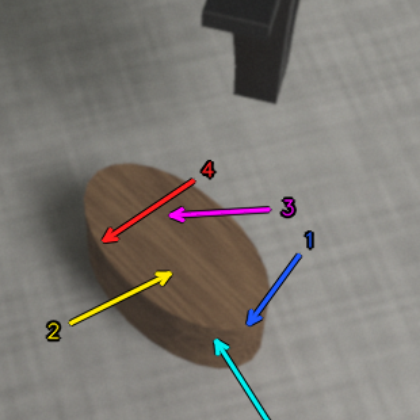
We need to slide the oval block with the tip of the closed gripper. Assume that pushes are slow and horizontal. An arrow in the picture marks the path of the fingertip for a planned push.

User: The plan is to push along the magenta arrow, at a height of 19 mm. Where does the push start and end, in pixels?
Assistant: From [268, 209] to [171, 215]

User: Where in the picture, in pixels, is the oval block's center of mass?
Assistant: [174, 265]

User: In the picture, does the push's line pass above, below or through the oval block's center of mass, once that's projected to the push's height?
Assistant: Above it

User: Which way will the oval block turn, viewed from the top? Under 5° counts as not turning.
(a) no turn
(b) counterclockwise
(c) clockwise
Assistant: b
